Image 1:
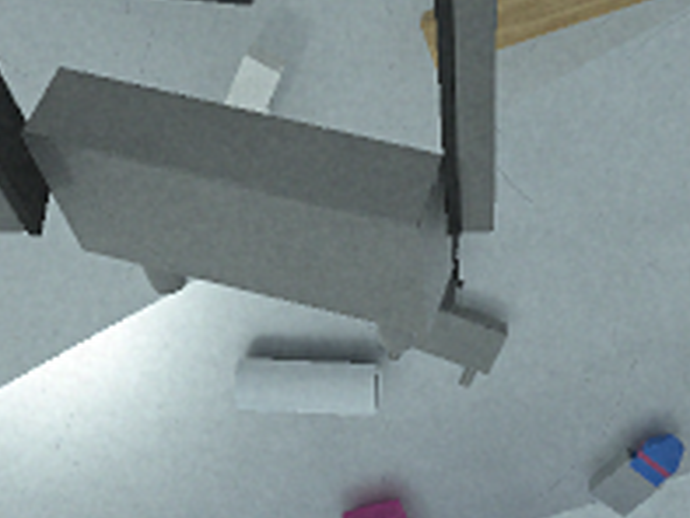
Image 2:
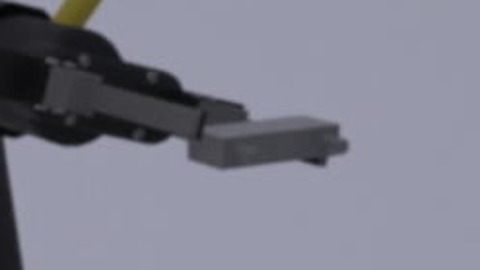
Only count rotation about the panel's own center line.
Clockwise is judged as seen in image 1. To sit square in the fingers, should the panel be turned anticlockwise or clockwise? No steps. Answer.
Anticlockwise
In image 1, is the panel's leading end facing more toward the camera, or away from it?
Away
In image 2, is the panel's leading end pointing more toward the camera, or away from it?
Toward
